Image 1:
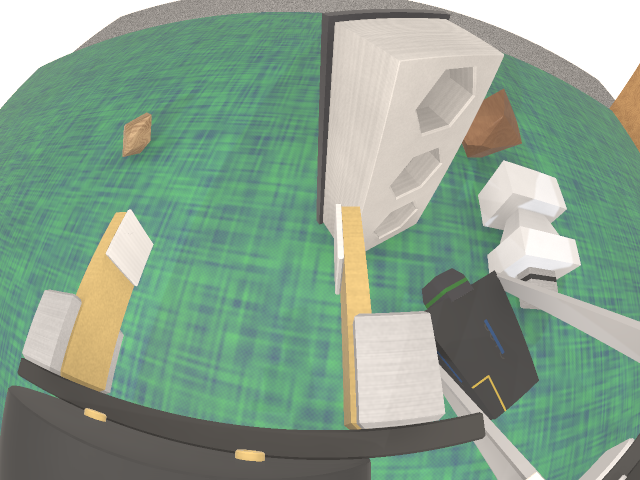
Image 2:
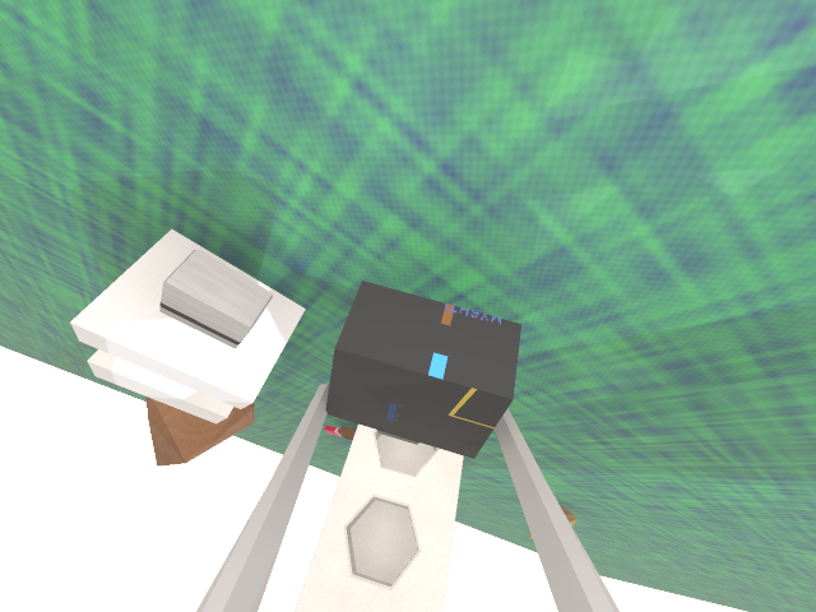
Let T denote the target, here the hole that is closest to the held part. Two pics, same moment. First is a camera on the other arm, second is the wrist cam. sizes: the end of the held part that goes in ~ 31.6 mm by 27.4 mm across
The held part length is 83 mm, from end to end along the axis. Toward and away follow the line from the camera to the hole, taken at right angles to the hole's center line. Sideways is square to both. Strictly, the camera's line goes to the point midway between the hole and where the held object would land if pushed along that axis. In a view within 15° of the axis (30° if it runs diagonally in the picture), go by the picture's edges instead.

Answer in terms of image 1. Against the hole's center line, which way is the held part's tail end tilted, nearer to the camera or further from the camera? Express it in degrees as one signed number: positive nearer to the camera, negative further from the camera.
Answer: 11
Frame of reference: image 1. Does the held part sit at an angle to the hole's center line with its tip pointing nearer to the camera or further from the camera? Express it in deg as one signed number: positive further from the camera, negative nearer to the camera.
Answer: 11
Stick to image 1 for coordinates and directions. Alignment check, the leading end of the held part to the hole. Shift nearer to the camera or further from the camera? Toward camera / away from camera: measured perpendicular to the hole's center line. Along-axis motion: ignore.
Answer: Nearer
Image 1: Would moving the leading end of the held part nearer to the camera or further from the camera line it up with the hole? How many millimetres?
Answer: Nearer, 2 mm
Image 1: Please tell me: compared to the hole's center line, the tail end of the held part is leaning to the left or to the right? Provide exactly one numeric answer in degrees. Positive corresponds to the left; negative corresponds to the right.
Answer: 1
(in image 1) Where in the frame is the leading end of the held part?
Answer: [438, 280]
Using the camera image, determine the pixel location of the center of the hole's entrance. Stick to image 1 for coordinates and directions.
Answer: [396, 220]
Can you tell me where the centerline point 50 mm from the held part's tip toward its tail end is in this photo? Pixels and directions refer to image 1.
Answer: [483, 353]
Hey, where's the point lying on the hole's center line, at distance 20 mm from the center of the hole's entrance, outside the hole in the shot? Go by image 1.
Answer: [415, 246]
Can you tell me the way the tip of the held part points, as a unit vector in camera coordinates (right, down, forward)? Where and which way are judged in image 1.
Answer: [-0.39, -0.74, 0.54]
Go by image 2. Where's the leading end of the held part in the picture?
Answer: [405, 407]
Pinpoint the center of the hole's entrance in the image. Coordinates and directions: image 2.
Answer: [405, 440]
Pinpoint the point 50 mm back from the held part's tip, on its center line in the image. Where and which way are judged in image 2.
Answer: [416, 377]
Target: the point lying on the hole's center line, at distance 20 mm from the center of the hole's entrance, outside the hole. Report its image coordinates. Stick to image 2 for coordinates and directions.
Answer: [405, 429]
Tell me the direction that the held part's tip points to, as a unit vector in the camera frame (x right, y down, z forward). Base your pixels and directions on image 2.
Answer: [-0.07, 0.46, 0.89]
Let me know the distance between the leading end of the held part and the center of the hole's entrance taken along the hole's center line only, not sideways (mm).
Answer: 44 mm
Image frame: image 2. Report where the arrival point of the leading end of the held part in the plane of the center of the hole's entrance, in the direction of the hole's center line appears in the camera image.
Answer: [406, 436]
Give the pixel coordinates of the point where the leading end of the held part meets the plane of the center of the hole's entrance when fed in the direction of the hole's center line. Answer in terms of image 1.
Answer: [395, 222]
